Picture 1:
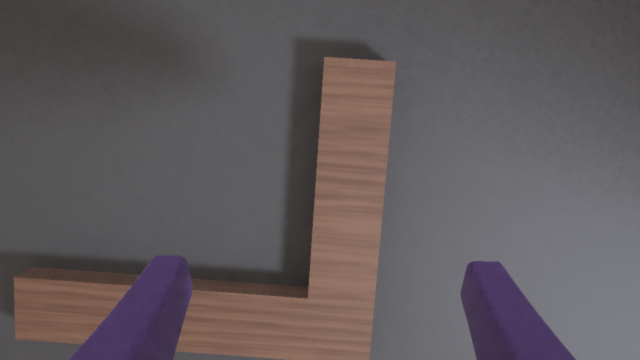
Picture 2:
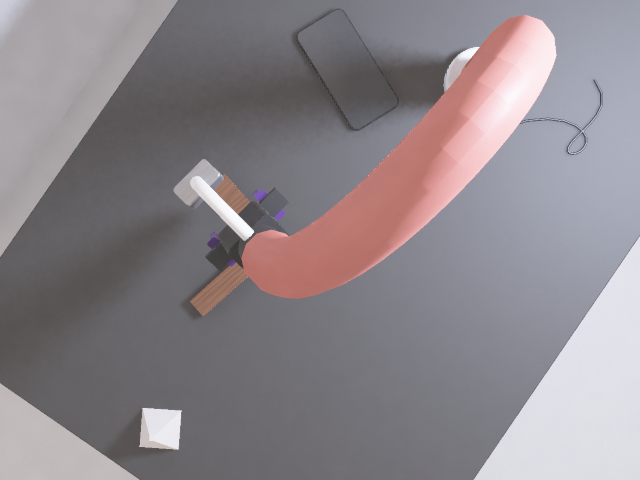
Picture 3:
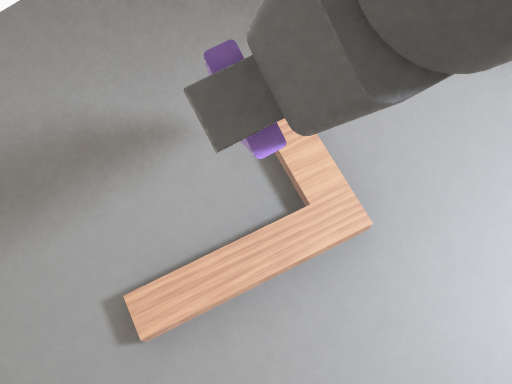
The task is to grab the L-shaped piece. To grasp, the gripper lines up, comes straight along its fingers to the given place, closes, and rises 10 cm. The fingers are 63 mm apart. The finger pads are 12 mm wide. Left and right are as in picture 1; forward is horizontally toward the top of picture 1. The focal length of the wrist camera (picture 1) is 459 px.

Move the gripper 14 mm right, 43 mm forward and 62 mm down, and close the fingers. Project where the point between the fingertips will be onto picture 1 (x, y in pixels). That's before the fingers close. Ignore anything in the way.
(367, 97)

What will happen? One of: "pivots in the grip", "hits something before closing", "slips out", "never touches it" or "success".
never touches it
